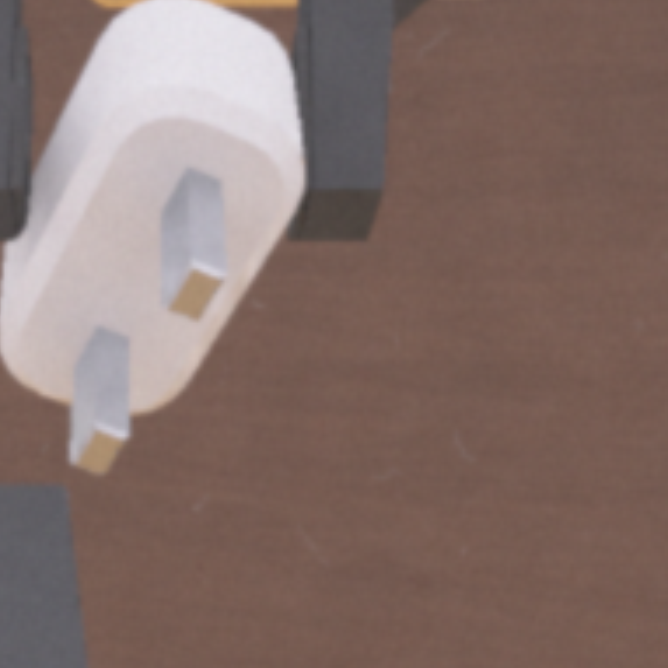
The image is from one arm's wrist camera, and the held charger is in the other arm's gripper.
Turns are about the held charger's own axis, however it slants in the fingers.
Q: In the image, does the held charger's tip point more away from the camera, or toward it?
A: Toward

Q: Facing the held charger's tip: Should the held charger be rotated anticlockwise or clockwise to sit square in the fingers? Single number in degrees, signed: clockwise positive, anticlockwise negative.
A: -25
